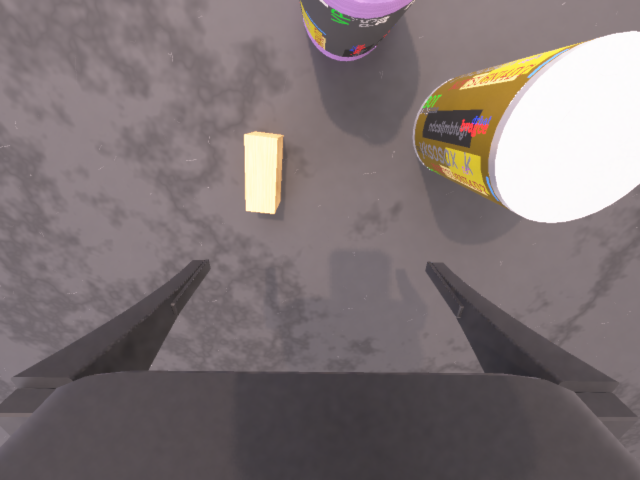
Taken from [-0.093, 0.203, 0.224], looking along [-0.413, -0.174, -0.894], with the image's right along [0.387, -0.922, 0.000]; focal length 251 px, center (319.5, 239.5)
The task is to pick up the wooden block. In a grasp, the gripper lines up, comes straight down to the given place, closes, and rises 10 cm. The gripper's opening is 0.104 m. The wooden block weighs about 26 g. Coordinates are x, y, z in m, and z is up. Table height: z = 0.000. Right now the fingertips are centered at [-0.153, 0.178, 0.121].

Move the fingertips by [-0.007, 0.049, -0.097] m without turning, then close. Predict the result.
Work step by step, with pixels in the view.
Open fingertips: [195, 186] and [324, 188]
Their height above the table: 0.024 m
Way in: clear.
The fingers overlap it by 0.009 m from their tips.
Width at the pads: 0.023 m
Once gripped, the pads press on it about 5° from head-on.
Weight: about 26 g
Center of mass: [264, 172], 0.010 m horizontally from the middle of where it's gripped
The pads can hold that.
Answer: It's held firmly, and lifts cleanly.
